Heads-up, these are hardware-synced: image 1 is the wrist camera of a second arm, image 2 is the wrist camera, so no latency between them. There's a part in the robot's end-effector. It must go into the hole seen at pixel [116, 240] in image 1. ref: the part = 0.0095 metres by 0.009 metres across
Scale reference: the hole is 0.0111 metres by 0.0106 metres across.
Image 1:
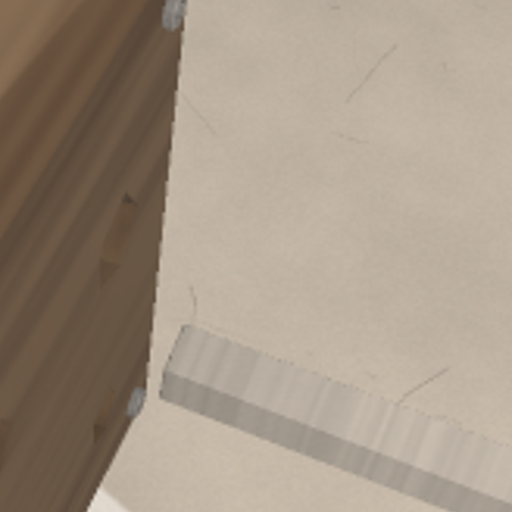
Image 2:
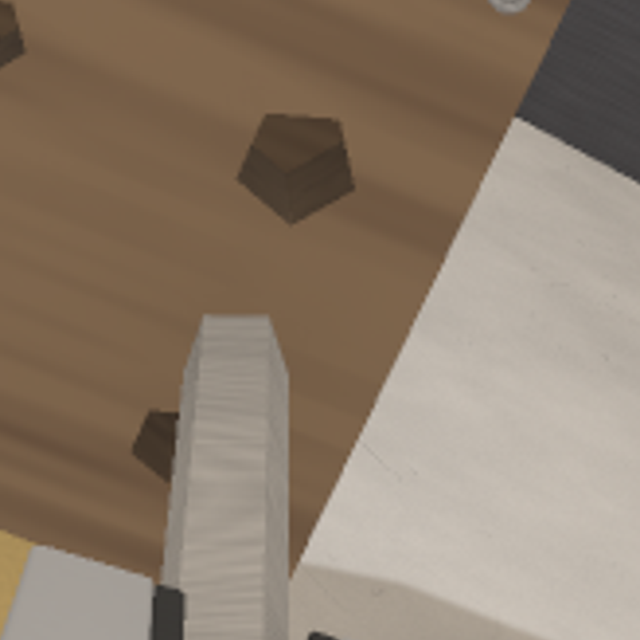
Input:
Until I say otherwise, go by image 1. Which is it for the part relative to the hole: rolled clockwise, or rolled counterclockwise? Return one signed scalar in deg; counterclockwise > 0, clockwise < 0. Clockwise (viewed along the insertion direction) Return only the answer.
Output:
+5
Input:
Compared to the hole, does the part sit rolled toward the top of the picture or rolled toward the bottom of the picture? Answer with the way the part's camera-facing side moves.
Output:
down
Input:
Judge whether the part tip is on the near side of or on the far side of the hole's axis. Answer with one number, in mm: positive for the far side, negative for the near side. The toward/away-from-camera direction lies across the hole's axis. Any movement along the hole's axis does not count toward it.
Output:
+13.2
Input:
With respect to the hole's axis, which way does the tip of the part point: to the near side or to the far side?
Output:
near side
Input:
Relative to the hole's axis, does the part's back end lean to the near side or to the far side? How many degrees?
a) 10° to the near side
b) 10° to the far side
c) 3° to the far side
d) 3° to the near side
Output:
c
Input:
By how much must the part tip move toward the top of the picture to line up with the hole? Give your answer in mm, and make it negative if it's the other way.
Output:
+10.2
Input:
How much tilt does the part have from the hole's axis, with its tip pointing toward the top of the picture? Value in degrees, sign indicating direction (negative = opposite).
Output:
+3
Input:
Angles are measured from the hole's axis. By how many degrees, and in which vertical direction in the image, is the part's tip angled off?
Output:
3° up
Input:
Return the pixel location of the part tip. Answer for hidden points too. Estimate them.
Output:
[173, 357]
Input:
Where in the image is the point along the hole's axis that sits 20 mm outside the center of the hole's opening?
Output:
[294, 297]
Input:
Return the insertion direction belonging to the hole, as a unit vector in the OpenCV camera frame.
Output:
[-0.91, -0.34, 0.23]
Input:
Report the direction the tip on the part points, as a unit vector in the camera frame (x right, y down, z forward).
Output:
[-0.91, -0.37, 0.17]
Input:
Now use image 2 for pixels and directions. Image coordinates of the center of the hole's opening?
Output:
[297, 165]
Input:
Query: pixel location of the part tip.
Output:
[236, 355]
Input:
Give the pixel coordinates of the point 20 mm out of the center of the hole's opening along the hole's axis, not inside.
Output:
[305, 233]
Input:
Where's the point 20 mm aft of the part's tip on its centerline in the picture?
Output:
[230, 459]
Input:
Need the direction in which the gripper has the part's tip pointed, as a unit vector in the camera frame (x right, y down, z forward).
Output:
[0.03, -0.35, 0.93]
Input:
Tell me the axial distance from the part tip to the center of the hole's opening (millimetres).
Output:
7.6
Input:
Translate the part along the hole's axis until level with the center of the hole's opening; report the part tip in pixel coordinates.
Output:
[235, 325]
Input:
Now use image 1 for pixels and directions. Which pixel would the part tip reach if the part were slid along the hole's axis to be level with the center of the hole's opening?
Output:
[112, 336]
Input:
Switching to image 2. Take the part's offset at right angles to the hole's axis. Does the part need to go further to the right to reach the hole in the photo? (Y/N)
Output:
Y
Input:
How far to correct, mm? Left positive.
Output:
-6.6 mm
